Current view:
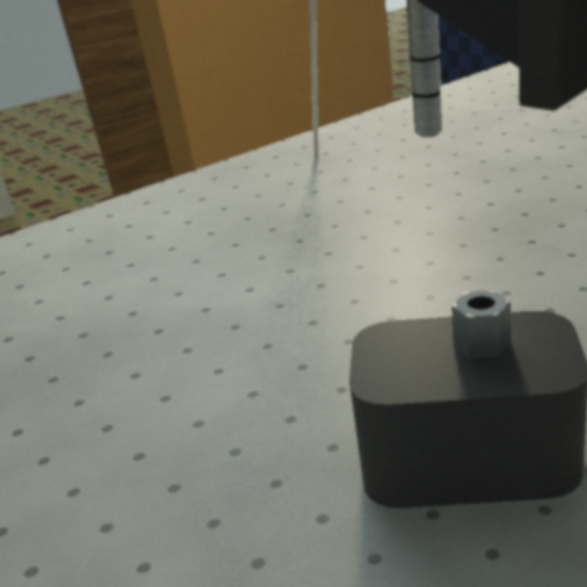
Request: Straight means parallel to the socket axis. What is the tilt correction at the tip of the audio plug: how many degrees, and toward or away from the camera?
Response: 3° toward the camera
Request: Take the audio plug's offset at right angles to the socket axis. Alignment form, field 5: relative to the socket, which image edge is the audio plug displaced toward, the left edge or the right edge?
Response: Left edge
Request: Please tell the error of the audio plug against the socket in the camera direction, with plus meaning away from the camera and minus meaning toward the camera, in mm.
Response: +6.8 mm
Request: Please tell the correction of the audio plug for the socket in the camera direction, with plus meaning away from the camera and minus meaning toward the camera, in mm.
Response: -6.8 mm
